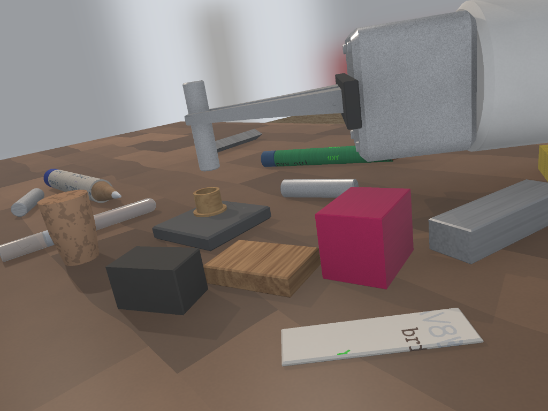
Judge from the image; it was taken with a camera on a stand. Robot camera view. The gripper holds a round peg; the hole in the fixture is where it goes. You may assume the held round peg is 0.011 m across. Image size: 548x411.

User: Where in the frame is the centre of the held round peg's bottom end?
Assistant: [210, 168]
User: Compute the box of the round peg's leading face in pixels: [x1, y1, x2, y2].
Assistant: [201, 166, 218, 171]
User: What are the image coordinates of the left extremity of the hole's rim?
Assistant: [195, 192]
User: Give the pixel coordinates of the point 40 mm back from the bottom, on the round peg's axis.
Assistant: [195, 93]
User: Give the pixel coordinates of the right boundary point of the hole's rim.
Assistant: [216, 188]
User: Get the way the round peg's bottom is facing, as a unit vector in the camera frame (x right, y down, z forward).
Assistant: [0.15, 0.94, 0.31]
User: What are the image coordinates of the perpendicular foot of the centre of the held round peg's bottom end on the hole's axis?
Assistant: [202, 171]
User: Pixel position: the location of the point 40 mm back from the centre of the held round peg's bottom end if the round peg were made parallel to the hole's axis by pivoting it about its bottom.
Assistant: [195, 93]
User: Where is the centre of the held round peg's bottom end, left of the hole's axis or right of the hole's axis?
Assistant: right
